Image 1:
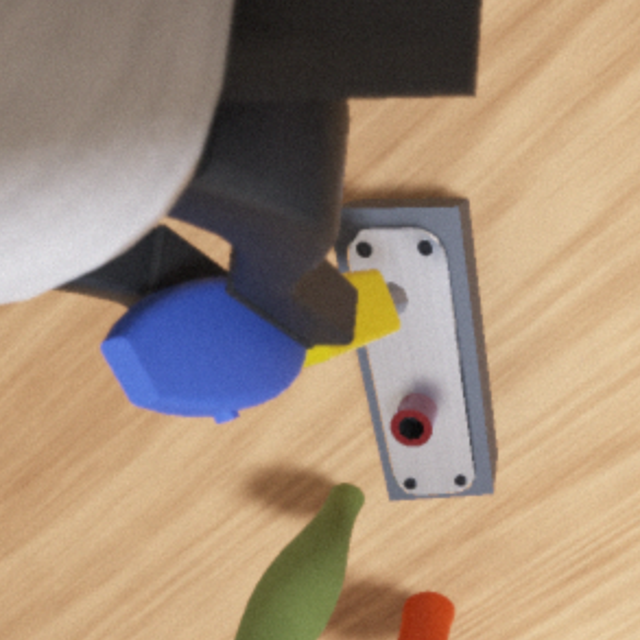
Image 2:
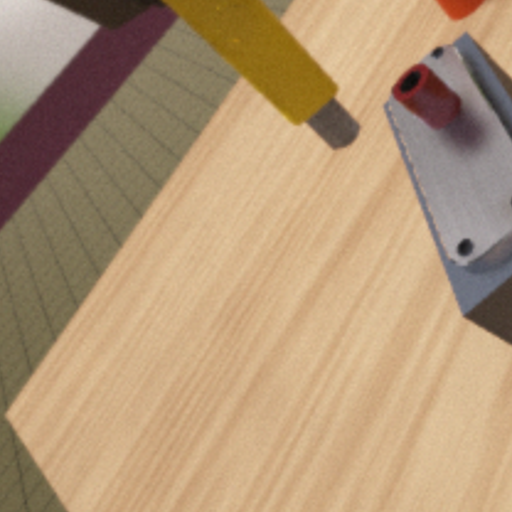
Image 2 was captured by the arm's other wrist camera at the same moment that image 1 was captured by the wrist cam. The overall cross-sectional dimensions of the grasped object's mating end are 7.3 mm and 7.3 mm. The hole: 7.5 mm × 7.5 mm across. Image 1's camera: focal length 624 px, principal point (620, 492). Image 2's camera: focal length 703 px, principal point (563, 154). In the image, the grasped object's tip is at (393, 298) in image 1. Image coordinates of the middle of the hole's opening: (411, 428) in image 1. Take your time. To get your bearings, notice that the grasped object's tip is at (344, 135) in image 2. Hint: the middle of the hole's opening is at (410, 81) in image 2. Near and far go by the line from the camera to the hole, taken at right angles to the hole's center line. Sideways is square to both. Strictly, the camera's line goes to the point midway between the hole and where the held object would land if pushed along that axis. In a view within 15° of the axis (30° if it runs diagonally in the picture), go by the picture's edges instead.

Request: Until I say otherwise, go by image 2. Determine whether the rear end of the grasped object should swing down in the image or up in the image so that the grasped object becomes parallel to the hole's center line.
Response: Down
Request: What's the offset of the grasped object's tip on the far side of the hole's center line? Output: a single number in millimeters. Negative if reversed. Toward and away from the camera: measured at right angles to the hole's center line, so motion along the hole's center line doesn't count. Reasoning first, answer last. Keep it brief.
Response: Image 2: leading end at (344, 135), hole at (410, 81)
Image 1: leading end at (393, 298), hole at (411, 428)
Let g be the gap along the axis, d the offset away from image 2's camera, and s the offset downward in image 2
s ≈ 19.2 mm
In image 2 it looks 2.6 mm out along the axis: 0.88 g + 0.48 d - 0.03 s = 2.6
In image 1 it looks -15.2 mm across the axis (right is positive): 0.7 d + 0.71 s = -15.2
Solving: g = 26.1 mm, d = -41.2 mm
Final answer: -41.2
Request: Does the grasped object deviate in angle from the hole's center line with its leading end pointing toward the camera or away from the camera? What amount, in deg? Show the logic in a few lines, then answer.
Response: If it were straight, the grasped object would be seen about 62° from end-on
It's seen about 53° from end-on
Its rear end leans 62 - 53 = 9° toward the camera, so its leading end points away from the camera
Final answer: Away, 9 degrees
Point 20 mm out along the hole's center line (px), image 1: (399, 456)
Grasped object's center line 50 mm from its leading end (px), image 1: (274, 331)
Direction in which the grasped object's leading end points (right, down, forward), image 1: [0.06, -0.40, 0.92]
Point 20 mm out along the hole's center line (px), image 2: (357, 35)
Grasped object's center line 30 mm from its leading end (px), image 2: (244, 31)
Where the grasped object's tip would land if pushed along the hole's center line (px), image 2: (429, 197)
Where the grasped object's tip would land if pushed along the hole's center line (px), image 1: (411, 277)
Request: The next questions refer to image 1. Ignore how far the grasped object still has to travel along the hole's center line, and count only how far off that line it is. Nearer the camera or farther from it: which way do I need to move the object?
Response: Farther from it.
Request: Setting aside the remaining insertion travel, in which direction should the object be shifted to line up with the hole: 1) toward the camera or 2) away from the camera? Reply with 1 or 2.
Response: 2
